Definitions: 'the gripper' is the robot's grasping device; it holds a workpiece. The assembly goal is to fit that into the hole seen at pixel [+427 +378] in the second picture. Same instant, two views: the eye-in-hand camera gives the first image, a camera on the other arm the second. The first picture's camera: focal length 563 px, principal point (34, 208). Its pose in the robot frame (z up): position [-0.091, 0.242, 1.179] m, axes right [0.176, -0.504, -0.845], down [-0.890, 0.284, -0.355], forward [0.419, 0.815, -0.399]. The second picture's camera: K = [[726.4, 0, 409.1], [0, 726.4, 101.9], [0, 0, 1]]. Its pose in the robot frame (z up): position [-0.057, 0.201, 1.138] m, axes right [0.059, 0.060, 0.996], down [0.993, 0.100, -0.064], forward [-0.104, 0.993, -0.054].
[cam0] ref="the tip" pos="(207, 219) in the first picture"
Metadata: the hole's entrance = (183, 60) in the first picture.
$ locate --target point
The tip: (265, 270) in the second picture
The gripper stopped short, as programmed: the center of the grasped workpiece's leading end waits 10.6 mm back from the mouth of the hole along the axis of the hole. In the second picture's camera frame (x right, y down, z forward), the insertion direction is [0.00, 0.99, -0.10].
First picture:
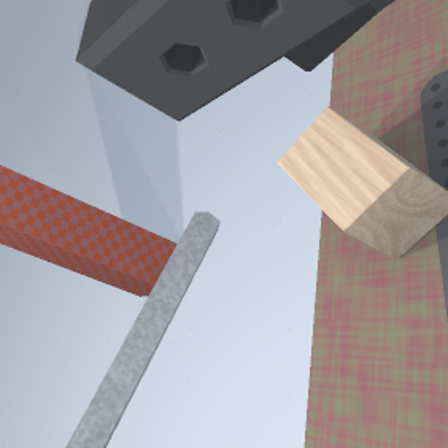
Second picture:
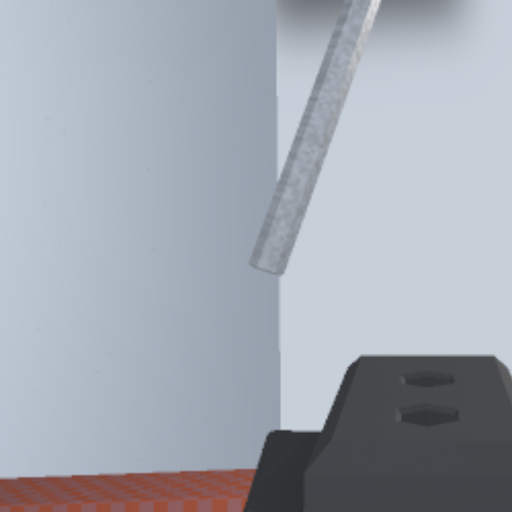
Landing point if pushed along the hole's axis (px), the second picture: (264, 343)
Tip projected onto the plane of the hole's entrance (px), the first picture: (212, 171)

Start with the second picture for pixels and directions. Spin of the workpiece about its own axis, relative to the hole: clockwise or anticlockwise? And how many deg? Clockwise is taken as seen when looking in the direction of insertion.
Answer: 21.3° clockwise
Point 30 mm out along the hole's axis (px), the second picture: (426, 135)

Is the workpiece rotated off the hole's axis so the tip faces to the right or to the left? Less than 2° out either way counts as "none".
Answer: Left

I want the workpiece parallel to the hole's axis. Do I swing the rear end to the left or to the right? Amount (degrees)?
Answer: 18.9° left
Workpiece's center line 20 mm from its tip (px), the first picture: (161, 306)

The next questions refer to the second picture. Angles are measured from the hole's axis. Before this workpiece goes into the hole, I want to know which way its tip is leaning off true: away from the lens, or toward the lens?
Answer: Toward the lens

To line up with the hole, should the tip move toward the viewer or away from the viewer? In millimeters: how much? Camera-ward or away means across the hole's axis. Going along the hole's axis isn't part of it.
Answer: 22 mm toward

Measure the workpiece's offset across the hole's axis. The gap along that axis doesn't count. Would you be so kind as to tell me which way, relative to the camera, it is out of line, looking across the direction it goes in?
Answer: Away from the camera

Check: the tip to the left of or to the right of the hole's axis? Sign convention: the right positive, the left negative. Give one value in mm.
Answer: -22

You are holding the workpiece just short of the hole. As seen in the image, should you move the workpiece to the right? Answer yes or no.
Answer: Yes
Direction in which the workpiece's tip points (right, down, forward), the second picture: [-0.31, 0.93, -0.19]
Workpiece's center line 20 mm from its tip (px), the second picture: (310, 146)
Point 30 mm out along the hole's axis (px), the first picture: (158, 237)
